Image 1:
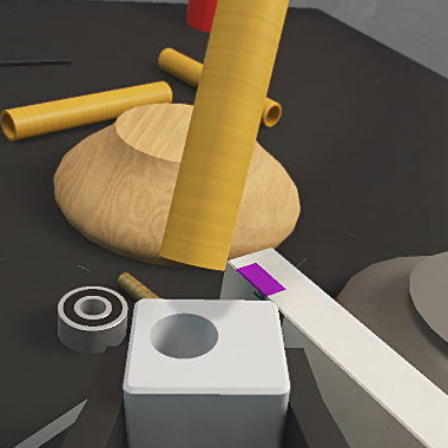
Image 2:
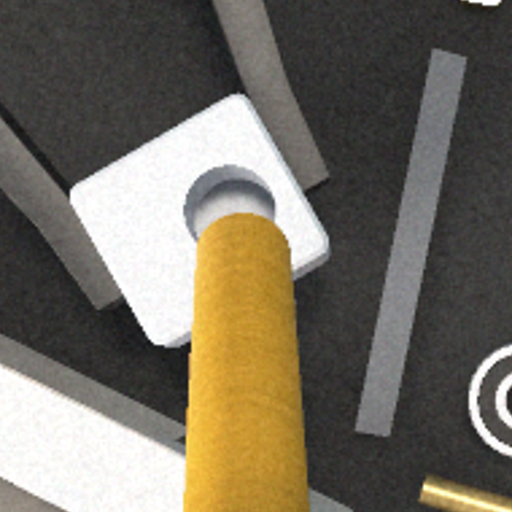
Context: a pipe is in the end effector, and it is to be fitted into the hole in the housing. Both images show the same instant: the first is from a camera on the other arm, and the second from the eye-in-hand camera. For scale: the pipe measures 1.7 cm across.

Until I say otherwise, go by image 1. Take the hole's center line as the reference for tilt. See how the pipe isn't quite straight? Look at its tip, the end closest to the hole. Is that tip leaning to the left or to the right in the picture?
Left
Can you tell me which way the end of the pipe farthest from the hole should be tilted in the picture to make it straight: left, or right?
Left
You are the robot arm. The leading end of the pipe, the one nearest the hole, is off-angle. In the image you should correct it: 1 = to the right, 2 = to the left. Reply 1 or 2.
1
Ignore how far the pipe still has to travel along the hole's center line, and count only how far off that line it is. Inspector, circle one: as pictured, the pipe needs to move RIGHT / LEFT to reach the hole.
Left
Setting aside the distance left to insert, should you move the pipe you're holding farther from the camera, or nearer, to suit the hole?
Nearer
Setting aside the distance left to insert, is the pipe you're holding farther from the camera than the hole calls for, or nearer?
Farther
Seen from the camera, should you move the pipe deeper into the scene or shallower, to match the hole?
Shallower
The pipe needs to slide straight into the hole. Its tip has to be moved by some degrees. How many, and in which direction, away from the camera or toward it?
30 degrees, away from the camera.
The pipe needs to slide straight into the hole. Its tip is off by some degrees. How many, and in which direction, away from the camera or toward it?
30 degrees, toward the camera.
